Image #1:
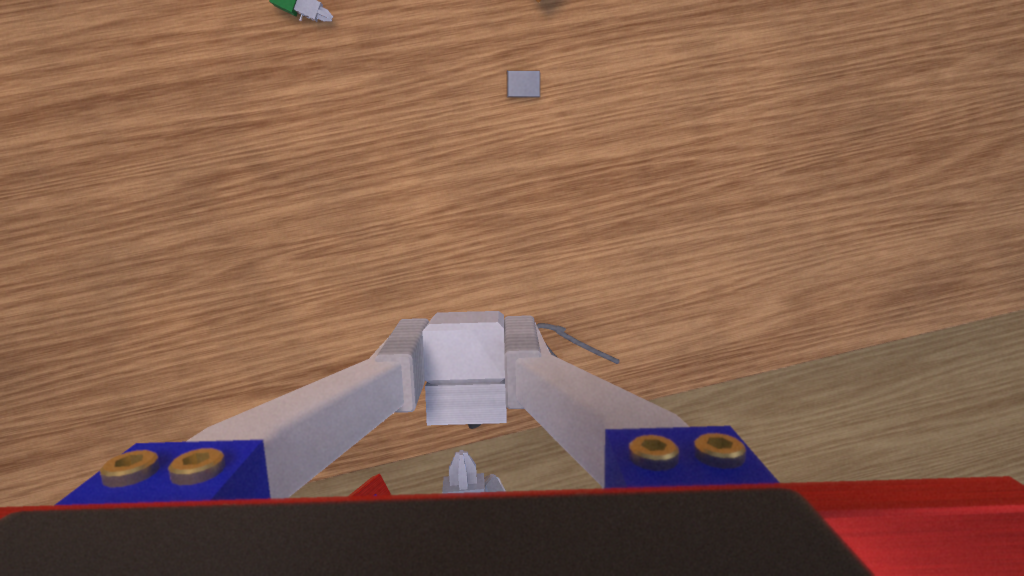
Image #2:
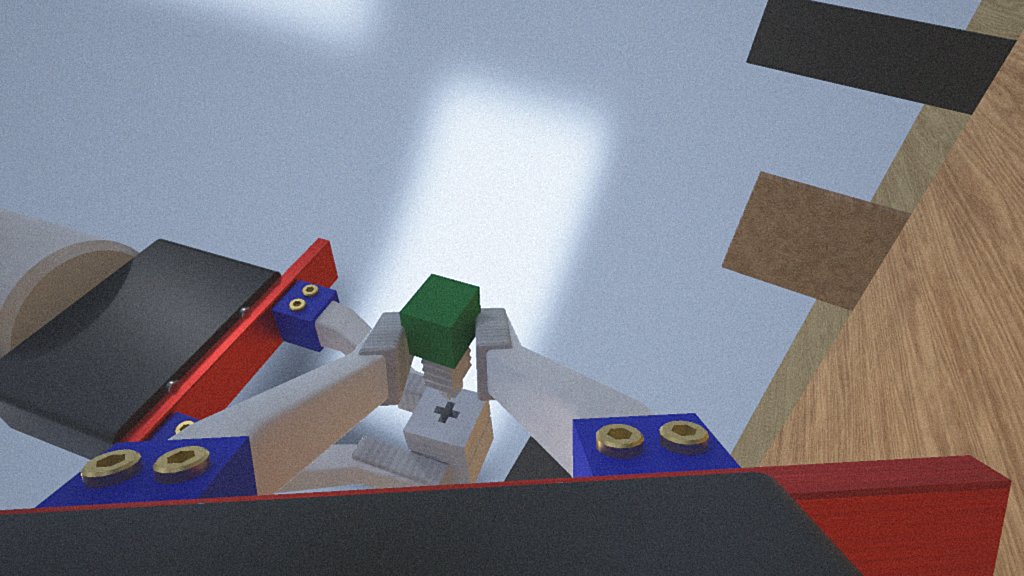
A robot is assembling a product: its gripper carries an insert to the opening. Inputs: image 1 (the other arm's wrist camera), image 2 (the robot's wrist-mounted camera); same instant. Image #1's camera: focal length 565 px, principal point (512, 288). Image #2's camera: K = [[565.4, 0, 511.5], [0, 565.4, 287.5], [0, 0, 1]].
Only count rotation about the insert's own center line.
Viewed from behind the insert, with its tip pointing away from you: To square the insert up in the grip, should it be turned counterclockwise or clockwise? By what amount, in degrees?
26.3 deg counterclockwise
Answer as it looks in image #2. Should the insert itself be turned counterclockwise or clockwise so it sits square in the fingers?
counterclockwise
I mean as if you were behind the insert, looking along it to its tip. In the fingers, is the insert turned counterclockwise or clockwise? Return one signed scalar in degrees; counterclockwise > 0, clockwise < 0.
-26.3
